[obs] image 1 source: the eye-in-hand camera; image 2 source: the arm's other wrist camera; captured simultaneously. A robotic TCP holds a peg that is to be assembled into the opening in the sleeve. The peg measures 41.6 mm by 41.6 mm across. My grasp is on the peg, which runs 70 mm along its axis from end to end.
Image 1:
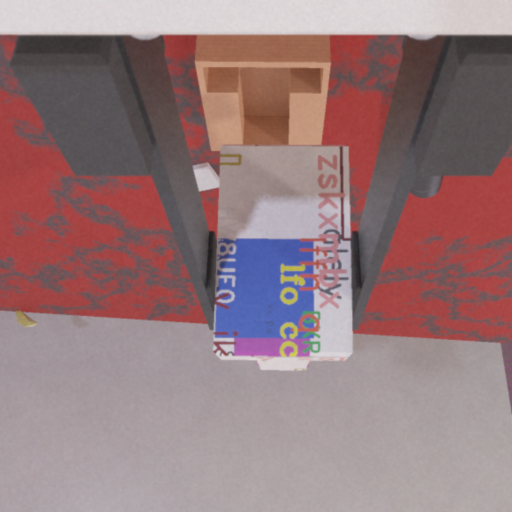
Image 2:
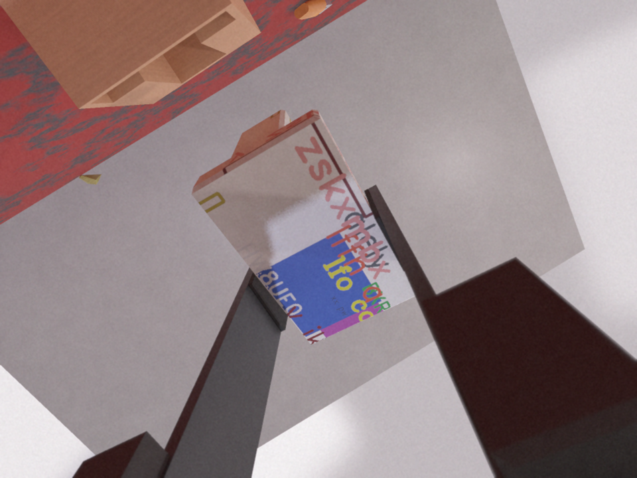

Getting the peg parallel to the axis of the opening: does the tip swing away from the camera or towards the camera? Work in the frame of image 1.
away
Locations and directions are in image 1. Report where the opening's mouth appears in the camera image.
[264, 111]
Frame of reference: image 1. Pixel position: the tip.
[284, 173]
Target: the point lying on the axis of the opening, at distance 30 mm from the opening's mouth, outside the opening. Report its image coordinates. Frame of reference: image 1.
[263, 177]
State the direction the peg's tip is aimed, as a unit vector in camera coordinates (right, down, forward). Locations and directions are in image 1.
[0.01, -0.98, 0.21]
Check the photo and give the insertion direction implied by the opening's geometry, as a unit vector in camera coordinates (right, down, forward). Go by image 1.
[0.00, -0.93, 0.36]
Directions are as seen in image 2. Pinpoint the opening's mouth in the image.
[183, 64]
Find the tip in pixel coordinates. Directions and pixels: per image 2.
[257, 134]
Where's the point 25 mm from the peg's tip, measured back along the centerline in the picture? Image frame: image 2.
[297, 197]
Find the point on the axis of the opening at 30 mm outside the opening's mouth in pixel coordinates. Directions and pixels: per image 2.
[240, 153]
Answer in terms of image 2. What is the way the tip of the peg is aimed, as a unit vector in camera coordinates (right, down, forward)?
[-0.49, -0.75, -0.45]
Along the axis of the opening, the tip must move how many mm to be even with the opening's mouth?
27.7 mm
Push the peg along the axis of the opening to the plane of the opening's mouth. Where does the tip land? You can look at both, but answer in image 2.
[205, 50]
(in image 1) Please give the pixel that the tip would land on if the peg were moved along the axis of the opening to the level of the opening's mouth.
[284, 113]
